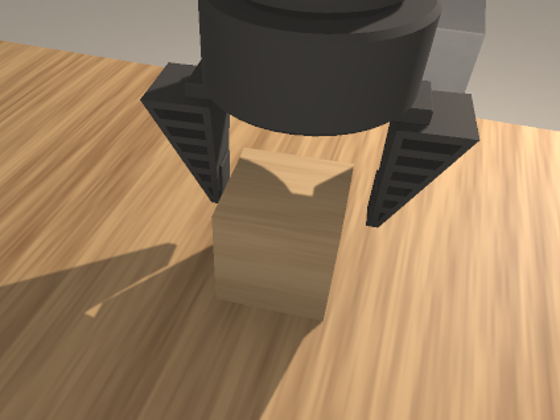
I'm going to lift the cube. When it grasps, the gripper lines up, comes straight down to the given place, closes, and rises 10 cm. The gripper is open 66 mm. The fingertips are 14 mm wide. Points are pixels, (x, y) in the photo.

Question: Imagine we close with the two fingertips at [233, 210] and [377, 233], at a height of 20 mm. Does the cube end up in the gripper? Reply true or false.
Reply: true
